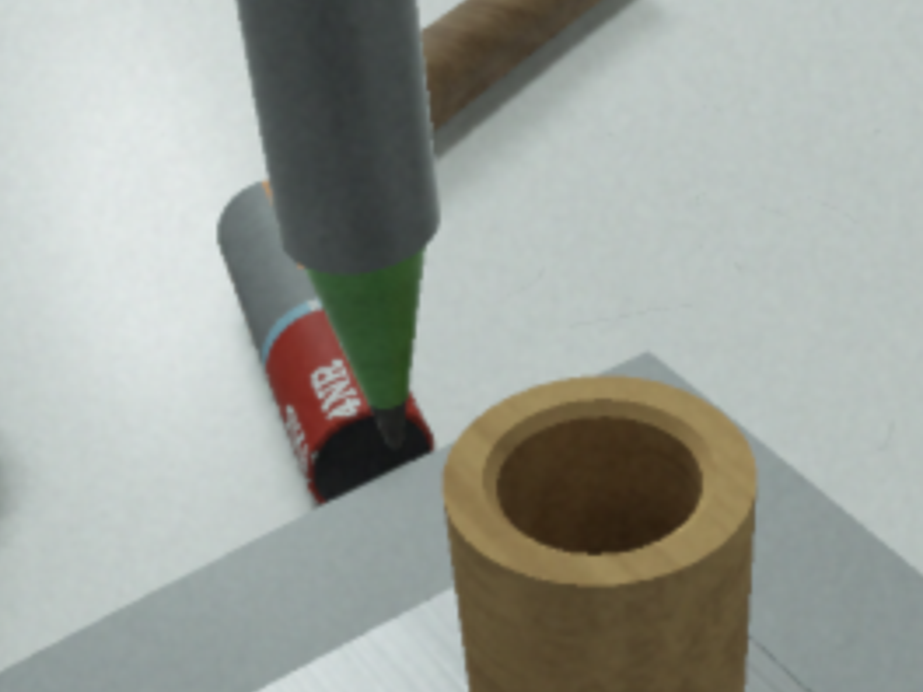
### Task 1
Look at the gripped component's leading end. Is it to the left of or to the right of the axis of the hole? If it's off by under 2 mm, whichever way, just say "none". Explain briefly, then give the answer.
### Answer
Bottom at (395, 443), hole at (599, 472)
Gap along the axis ≈ 8.3 mm
Pushed straight in, it lands at (405, 512)
Its miss has a component of 196.7 px left
Scale that way ≈ 10.94 px/mm
Offset = 196.7 / 10.94 = 18.0 mm
Answer: Left

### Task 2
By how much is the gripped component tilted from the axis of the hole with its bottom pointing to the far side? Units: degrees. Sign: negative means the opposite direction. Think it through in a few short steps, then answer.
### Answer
If it were straight, the gripped component would be seen about 50° from end-on
It's seen about 47° from end-on
Its top leans 50 - 47 = 3° to the near side, so its bottom points to the far side
Answer: 3

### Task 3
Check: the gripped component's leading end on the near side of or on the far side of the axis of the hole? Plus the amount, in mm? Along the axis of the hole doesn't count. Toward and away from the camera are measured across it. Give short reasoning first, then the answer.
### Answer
Bottom at (395, 443), hole at (599, 472)
Gap along the axis ≈ 8.3 mm
Pushed straight in, it lands at (405, 512)
Its miss has a component of 21.2 px to the near side
Scale that way ≈ 7.33 px/mm
Offset = 21.2 / 7.33 = 2.9 mm
Answer: 2.9 mm to the near side

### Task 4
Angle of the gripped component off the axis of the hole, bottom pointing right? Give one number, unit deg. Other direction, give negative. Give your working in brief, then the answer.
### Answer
Bottom at (395, 443)
30 mm back along its center line: (350, 159)
If it were straight, that would be at (355, 147)
The difference has a component of 4.9 px left
At about 13.22 px/mm, that's 4.9 / 13.22 = 0.4 mm
Its top leans asin(0.4 / 30) = 1° that way, so its bottom points right
Answer: 1
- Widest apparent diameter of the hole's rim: 208 px
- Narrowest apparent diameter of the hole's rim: 137 px
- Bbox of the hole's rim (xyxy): [495, 407, 703, 545]
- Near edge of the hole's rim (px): (610, 544)
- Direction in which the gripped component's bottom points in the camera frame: [-0.01, 0.60, 0.80]
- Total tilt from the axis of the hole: 3 degrees
